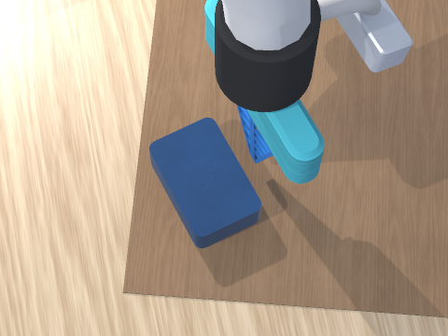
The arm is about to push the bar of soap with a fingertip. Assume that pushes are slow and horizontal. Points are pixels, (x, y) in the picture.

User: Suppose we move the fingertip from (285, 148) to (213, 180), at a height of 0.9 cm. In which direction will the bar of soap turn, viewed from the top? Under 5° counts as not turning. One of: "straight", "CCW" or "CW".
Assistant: straight
